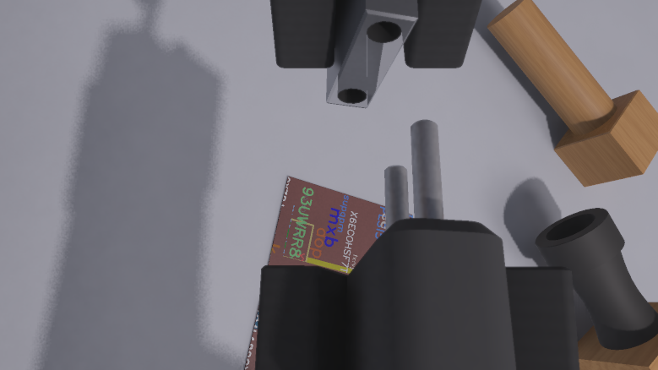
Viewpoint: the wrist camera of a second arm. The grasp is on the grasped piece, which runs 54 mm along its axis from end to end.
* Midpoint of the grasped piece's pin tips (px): x=408, y=148
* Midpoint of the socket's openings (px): x=366, y=67
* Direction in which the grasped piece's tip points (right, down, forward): [0.02, -0.92, 0.40]
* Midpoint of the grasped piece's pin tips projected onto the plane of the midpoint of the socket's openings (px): x=406, y=104
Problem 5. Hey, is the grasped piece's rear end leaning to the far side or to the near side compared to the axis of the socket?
Far side
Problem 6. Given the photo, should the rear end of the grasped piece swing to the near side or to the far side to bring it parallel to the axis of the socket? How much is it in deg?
2 degrees to the near side
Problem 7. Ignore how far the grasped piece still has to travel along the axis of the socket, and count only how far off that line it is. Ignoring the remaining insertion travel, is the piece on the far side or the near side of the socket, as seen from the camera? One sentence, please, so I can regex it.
It is on the far side.
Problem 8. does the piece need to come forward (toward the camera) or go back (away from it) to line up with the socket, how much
forward, 12.5 mm
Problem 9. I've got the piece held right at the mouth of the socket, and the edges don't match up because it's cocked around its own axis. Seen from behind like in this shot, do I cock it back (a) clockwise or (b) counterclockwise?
a
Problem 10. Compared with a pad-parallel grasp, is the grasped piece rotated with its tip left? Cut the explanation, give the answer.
Yes
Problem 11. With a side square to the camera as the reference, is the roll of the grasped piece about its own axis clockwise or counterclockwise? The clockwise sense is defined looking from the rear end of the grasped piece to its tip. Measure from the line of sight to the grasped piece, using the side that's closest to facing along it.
Clockwise
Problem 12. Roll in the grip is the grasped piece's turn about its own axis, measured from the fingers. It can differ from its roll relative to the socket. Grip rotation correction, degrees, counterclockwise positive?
+25°
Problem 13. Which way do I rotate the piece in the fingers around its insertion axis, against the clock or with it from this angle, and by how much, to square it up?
Against the clock, 25°
